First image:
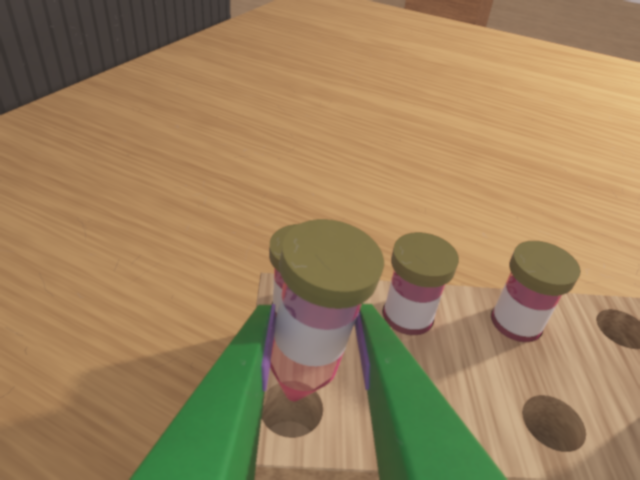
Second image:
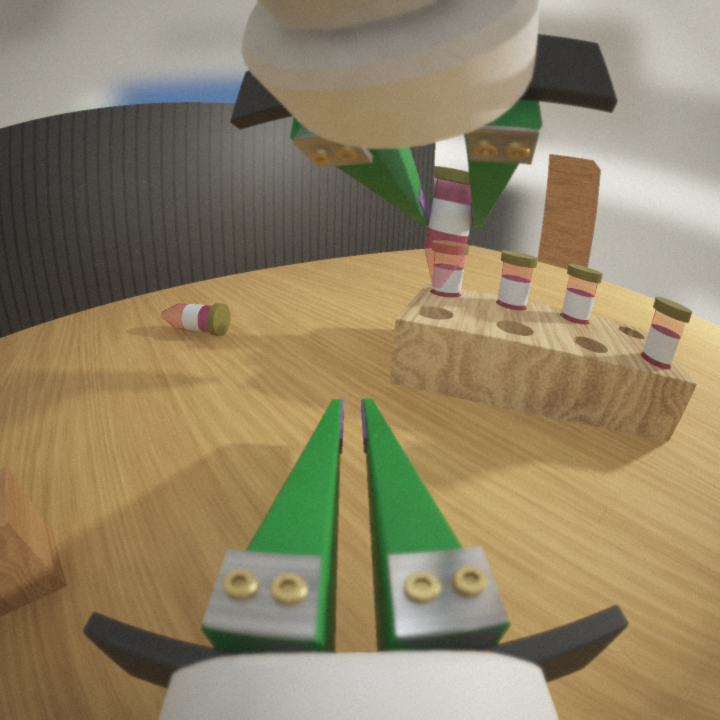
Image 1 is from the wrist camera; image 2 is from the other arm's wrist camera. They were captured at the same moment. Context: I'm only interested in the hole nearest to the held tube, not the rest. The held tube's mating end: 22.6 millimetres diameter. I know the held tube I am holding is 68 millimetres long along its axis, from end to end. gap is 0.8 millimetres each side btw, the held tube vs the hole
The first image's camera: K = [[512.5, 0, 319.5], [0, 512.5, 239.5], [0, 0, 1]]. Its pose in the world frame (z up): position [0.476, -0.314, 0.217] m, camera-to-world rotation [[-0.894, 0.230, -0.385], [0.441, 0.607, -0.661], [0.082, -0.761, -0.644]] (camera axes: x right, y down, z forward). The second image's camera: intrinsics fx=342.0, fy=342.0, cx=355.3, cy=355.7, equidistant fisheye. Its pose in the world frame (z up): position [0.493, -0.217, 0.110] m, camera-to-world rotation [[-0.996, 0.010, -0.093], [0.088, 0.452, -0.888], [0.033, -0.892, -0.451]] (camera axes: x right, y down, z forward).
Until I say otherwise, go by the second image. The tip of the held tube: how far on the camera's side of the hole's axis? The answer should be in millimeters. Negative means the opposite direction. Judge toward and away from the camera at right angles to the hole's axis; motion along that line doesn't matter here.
5.7

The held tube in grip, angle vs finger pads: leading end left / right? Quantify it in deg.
left, 11°

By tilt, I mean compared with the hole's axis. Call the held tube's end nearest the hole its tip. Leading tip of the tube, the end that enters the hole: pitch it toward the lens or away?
Toward the lens

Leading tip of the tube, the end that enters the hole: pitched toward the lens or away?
Away

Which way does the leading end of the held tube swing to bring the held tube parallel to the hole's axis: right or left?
right

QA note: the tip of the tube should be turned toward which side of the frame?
Right
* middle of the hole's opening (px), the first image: [291, 407]
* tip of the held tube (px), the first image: [293, 394]
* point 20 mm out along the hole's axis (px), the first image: [294, 376]
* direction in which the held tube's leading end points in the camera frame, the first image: [-0.19, 0.74, 0.65]
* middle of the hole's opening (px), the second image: [434, 312]
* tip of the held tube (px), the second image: [436, 286]
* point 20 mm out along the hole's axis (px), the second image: [438, 281]
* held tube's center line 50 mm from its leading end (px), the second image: [453, 203]
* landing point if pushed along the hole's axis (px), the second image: [433, 315]
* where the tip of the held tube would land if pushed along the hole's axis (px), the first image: [291, 421]

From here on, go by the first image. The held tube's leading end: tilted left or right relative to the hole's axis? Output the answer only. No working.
left
